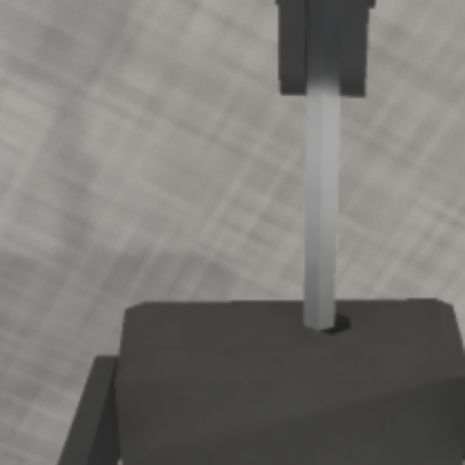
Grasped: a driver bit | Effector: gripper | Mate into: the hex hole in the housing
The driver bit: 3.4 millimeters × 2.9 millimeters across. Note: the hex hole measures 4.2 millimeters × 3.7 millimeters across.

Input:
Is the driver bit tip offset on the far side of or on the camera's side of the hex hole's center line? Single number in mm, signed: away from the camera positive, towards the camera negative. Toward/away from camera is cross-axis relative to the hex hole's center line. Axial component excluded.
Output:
-0.4
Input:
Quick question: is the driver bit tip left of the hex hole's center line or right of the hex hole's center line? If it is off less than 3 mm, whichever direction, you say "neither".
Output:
neither
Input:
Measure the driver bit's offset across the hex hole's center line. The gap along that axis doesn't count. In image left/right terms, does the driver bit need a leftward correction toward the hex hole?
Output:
No
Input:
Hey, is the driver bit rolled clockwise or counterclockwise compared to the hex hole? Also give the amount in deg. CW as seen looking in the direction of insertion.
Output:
Can't tell exactly from this view: somewhere between 13 degrees clockwise and 15 degrees counterclockwise. A closer look or another angle would help.
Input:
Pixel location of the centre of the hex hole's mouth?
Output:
[331, 322]
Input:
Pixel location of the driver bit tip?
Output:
[319, 322]
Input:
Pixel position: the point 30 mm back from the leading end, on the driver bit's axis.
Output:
[325, 25]
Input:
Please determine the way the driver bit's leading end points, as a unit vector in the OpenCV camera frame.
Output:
[0.00, 0.85, 0.53]
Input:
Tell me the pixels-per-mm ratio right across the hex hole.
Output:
10.3
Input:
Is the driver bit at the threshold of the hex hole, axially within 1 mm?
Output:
yes
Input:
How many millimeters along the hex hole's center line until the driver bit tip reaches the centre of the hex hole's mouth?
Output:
0.1 mm
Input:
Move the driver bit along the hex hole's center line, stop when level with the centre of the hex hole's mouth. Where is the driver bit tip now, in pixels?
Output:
[319, 324]
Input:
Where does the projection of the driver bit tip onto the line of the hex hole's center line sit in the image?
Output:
[331, 321]
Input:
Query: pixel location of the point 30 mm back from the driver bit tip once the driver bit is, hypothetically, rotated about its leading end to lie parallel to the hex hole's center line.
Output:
[325, 25]
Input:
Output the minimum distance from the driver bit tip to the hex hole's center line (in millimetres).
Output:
1.2 mm
